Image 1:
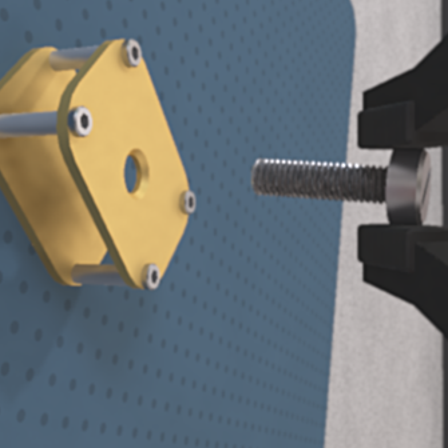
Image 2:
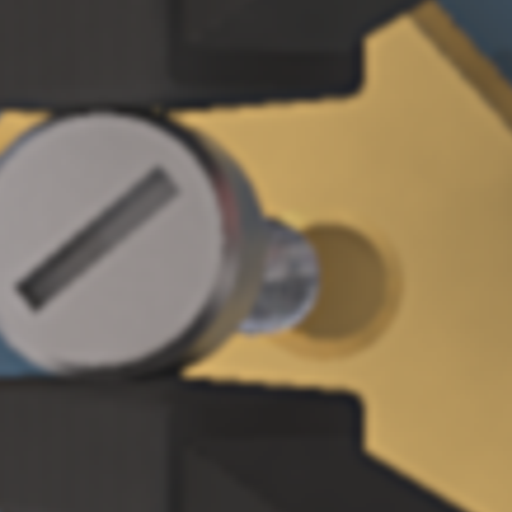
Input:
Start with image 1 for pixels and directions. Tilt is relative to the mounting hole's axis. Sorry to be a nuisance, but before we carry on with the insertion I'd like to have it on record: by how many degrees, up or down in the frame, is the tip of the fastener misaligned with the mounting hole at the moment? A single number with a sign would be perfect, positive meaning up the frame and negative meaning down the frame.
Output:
+5°
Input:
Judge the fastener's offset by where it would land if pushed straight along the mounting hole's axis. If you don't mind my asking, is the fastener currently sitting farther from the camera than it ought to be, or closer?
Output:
closer
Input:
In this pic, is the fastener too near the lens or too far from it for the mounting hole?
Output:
Too near
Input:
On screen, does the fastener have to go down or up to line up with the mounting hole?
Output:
Up
